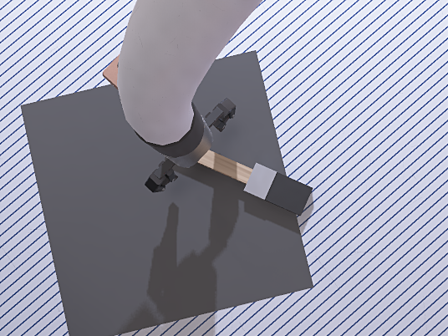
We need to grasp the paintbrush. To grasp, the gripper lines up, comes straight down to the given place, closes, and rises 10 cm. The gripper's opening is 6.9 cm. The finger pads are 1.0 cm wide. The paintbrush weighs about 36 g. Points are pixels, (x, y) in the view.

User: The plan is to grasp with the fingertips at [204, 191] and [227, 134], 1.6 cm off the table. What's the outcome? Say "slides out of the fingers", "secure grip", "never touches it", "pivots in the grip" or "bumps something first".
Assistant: never touches it
